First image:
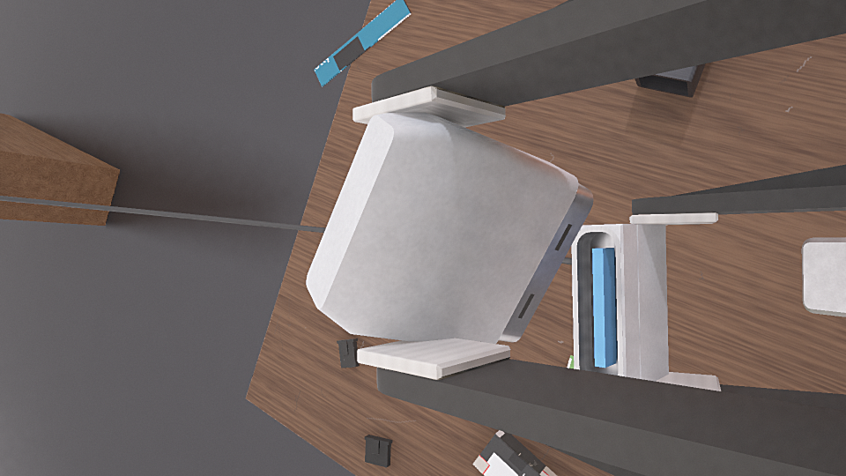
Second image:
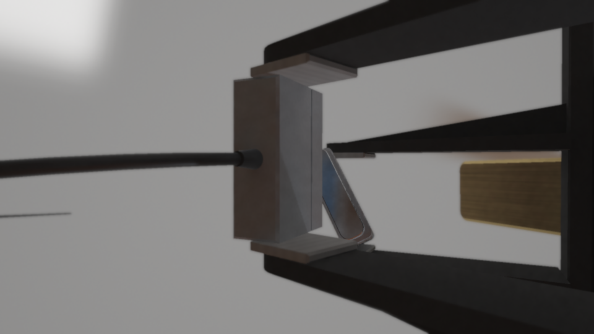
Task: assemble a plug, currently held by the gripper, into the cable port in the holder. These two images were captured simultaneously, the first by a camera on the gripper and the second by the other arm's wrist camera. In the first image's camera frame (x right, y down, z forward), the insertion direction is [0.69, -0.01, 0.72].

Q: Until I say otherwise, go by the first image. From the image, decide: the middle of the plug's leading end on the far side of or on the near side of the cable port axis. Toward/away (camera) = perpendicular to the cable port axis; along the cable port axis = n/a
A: Near side
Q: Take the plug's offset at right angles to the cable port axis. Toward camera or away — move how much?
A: 2.3 mm away from the camera.
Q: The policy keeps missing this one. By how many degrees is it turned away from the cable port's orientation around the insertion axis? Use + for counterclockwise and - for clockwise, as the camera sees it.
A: -29°
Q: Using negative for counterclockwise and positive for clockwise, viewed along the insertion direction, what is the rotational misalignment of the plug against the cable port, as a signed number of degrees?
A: +29°
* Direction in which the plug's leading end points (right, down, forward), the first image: [0.82, 0.21, 0.54]
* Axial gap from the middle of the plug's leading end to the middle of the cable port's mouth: 21.5 mm
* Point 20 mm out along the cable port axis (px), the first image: [545, 319]
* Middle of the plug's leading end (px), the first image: [542, 264]
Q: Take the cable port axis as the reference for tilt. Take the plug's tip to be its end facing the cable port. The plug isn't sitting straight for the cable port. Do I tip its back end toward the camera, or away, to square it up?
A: Toward
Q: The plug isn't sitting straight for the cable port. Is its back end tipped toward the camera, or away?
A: Away
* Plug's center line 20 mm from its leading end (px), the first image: [453, 241]
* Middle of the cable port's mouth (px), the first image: [597, 308]
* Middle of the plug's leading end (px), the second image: [333, 192]
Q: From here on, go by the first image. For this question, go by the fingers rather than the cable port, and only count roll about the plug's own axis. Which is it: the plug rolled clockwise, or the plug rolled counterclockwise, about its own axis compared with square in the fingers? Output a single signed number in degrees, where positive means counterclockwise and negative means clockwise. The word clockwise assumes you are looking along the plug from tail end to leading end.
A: -28
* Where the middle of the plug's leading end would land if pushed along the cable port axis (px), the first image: [598, 260]
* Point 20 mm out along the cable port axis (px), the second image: [330, 160]
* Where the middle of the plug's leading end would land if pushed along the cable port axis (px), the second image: [304, 197]
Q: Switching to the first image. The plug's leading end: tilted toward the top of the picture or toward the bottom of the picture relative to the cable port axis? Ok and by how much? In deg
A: 15° down
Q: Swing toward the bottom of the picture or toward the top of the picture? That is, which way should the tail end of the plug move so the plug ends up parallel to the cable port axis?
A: Down
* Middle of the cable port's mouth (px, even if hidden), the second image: [303, 160]
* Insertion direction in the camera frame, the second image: [-0.44, 0.01, -0.90]
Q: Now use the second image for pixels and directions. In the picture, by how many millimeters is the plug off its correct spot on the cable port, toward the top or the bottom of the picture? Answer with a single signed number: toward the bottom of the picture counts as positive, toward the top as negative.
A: +9.9 mm
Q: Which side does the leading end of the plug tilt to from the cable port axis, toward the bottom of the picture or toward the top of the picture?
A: Up
